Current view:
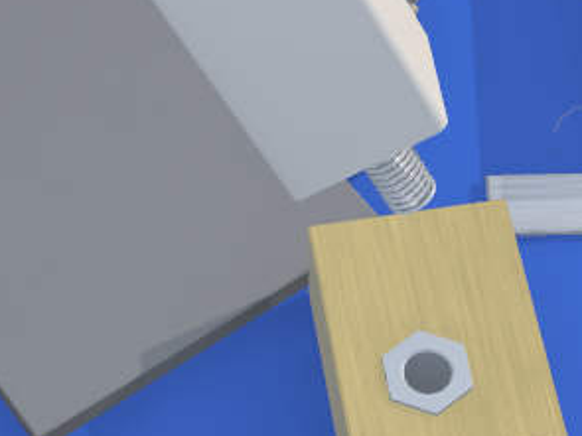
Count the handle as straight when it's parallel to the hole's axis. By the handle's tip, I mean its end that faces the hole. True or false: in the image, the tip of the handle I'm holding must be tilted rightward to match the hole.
False
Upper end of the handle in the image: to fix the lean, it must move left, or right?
right
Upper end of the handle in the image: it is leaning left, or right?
left
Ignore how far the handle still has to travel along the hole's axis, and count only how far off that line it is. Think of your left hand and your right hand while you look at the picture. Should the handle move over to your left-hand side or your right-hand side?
It should move over to the right-hand side.
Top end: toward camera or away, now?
away
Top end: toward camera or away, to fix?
toward
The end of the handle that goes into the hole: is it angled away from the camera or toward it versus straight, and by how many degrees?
Toward the camera, 11.1°
